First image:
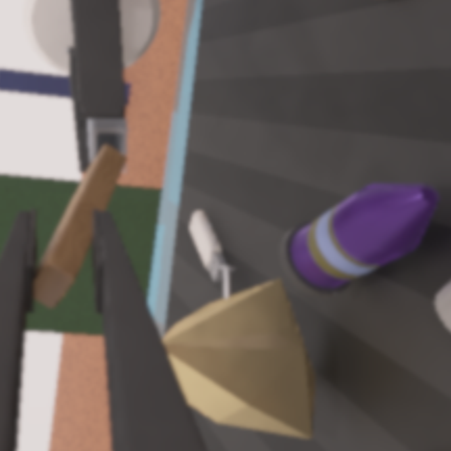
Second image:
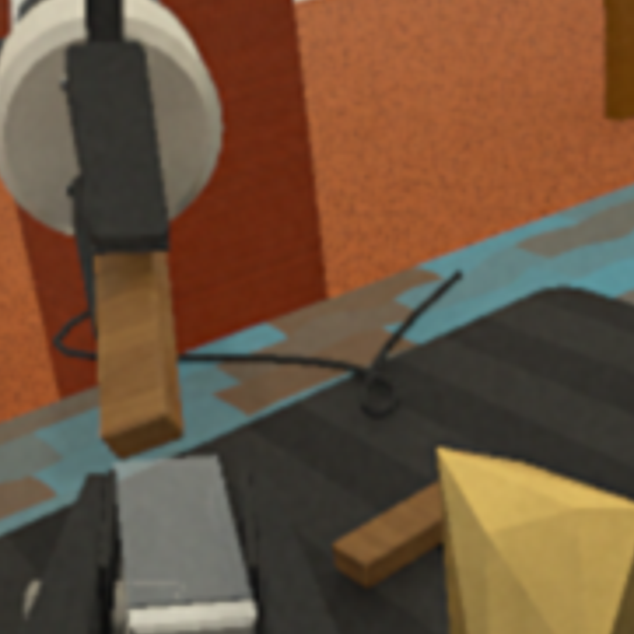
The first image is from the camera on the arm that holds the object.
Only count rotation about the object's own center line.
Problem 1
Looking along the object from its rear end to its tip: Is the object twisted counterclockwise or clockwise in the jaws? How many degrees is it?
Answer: Clockwise, 26.8°

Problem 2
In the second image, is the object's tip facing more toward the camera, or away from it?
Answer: Toward

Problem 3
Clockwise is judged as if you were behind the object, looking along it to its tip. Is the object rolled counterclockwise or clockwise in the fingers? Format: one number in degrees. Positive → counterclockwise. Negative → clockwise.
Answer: -26.8

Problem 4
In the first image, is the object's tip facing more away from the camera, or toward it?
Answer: Away
